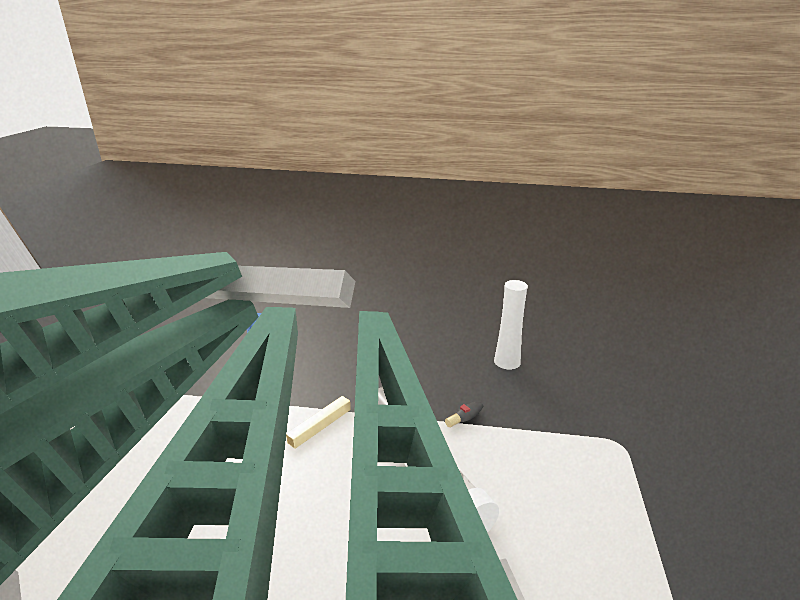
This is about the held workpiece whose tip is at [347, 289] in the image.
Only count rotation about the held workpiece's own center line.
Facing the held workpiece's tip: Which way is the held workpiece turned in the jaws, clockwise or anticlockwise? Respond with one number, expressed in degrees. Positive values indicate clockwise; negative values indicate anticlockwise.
-32

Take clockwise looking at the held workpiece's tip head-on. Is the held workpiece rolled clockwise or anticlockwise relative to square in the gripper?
anticlockwise

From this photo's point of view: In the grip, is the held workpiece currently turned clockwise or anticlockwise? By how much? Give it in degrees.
anticlockwise, 32°

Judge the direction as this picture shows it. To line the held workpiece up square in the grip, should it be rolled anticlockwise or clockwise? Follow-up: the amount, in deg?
clockwise, 32°
